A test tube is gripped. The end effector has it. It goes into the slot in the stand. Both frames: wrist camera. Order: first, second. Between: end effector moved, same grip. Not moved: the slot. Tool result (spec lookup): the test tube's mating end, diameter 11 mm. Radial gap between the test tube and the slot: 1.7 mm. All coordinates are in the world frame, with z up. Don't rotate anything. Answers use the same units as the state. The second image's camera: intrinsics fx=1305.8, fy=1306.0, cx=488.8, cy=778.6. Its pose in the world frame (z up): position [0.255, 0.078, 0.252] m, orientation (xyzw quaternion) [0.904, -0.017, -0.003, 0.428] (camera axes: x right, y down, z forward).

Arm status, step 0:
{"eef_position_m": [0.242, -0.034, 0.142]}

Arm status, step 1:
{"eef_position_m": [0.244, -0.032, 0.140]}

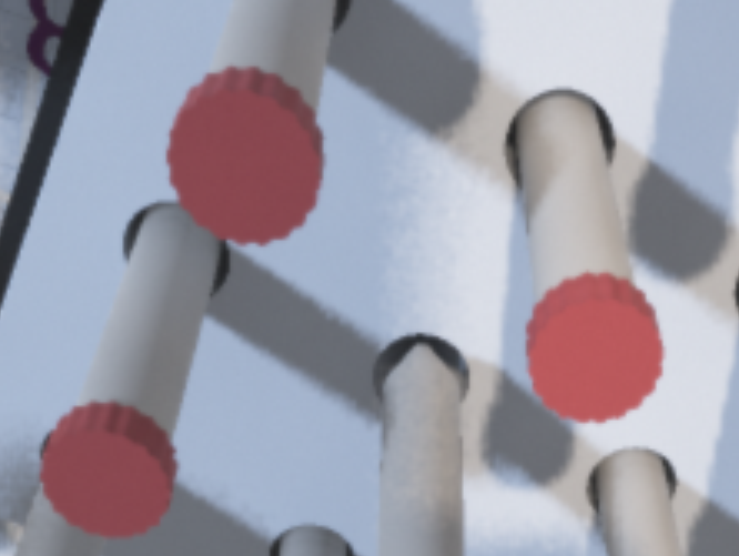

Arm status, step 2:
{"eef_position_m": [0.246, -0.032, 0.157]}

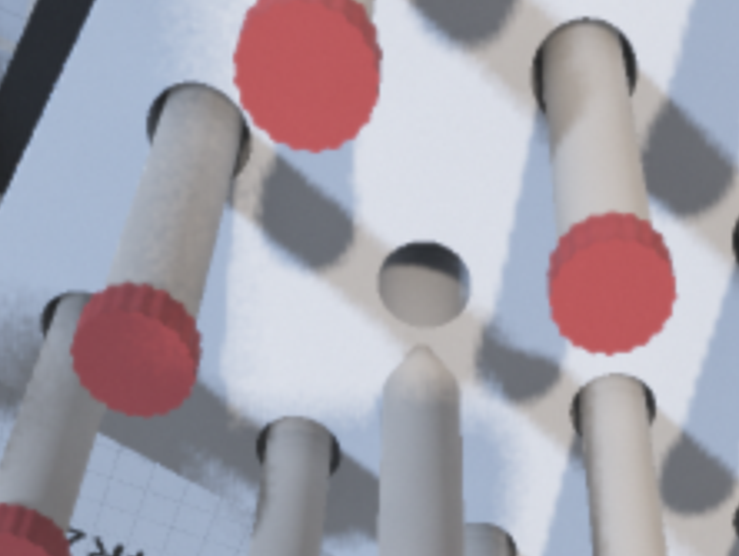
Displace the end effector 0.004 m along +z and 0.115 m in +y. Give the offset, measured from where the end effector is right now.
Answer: [0.000, 0.115, 0.004]
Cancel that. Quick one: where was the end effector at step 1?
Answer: [0.244, -0.032, 0.140]
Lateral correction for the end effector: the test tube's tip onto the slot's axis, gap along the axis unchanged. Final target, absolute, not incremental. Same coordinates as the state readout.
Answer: [0.246, -0.031, 0.157]
